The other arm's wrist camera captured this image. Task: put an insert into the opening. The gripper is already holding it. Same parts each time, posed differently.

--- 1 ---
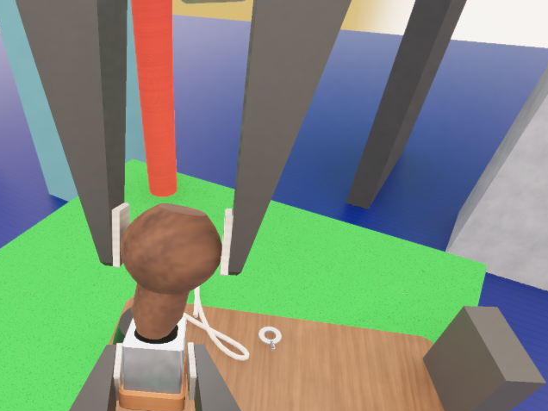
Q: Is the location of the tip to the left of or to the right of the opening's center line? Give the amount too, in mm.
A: left, 1.2 mm
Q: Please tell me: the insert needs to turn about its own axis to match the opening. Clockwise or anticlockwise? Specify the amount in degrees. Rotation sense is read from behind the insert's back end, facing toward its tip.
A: anticlockwise, 31 degrees
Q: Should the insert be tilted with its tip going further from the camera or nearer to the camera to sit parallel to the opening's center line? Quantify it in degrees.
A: 0 degrees
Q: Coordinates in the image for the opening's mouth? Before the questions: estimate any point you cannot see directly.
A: (156, 330)
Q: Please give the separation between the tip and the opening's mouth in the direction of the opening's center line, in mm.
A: 2.6 mm

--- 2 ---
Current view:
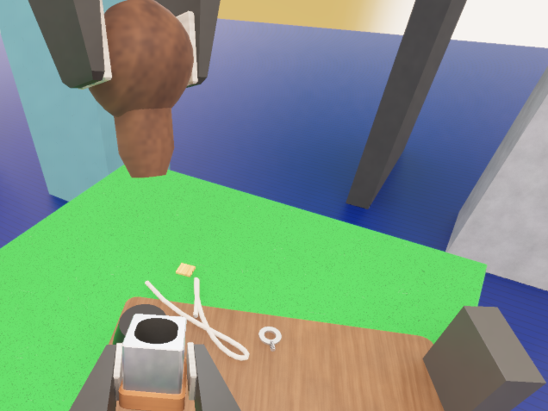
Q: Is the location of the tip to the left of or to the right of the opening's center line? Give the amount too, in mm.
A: left, 3.8 mm
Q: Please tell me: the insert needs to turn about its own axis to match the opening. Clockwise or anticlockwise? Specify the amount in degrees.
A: clockwise, 34 degrees
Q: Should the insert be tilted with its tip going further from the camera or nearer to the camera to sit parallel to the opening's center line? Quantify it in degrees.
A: further, 2 degrees
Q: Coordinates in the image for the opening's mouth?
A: (156, 330)
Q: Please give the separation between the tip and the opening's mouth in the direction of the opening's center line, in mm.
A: 54.1 mm

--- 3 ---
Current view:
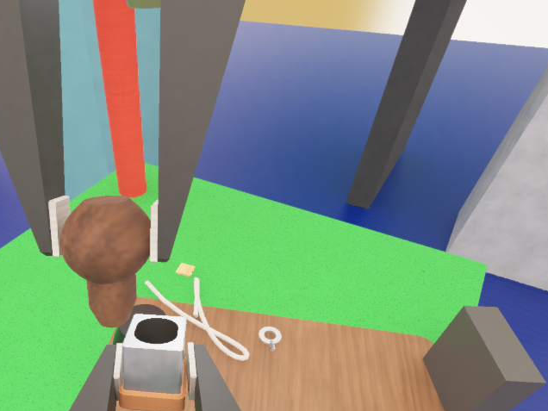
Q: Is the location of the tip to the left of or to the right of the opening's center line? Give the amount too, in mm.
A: left, 15.6 mm
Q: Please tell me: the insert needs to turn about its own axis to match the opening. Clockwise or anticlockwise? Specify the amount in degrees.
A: anticlockwise, 12 degrees
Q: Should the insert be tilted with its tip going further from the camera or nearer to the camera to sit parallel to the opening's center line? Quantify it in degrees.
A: nearer, 1 degree
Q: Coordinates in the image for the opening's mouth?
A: (156, 330)
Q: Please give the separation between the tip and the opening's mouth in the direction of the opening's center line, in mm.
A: 3.2 mm

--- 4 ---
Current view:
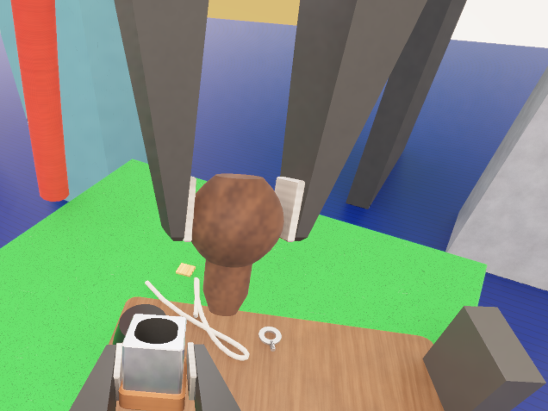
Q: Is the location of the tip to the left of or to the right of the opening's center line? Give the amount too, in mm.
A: right, 23.3 mm
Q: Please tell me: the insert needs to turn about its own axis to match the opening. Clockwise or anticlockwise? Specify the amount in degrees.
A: anticlockwise, 5 degrees
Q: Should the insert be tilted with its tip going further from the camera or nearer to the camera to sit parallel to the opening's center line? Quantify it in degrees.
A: 0 degrees
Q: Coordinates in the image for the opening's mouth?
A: (156, 330)
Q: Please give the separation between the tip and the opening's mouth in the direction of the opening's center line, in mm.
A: 12.0 mm

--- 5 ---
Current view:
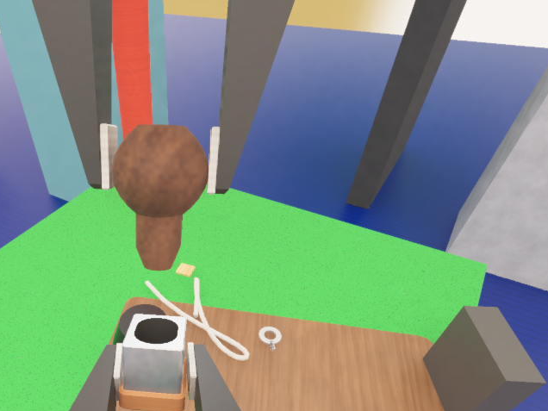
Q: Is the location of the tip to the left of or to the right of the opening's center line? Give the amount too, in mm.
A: 0.0 mm
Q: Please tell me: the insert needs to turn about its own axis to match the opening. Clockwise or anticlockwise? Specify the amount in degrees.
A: 0 degrees
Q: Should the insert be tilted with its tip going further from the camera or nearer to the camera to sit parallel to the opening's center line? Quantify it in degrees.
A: 0 degrees
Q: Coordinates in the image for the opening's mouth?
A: (156, 330)
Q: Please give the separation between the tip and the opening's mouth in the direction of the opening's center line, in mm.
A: 25.3 mm

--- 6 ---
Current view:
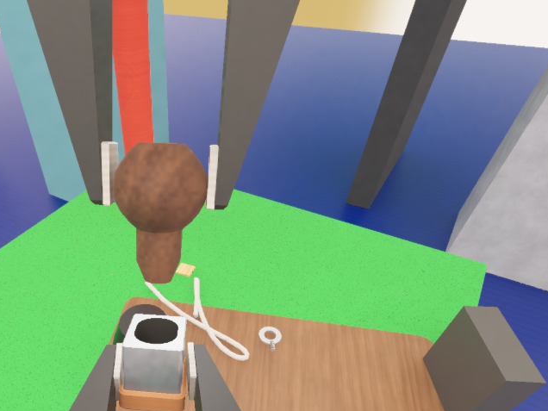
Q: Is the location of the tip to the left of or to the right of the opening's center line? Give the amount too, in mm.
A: right, 0.2 mm
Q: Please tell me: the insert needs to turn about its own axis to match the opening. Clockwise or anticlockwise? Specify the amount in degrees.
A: 0 degrees
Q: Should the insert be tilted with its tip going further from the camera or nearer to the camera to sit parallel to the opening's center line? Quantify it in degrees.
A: 0 degrees
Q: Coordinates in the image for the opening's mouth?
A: (156, 330)
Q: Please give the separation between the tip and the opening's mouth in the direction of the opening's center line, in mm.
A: 20.5 mm

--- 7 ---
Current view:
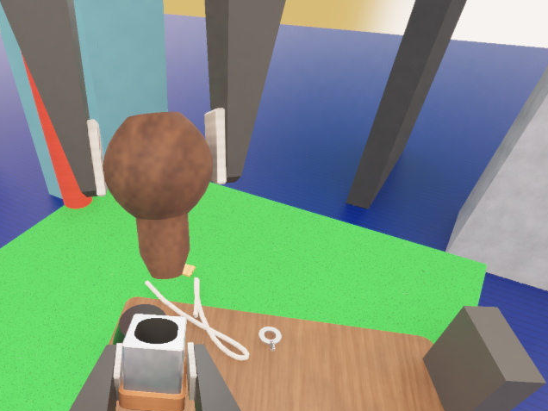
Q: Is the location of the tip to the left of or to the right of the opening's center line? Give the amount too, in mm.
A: right, 2.9 mm
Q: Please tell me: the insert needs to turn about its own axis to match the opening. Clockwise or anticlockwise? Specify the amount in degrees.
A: clockwise, 4 degrees
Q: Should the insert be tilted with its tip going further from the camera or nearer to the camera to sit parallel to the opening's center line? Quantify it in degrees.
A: further, 1 degree
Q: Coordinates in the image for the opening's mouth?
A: (156, 330)
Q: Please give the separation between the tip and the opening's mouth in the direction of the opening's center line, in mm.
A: 27.5 mm
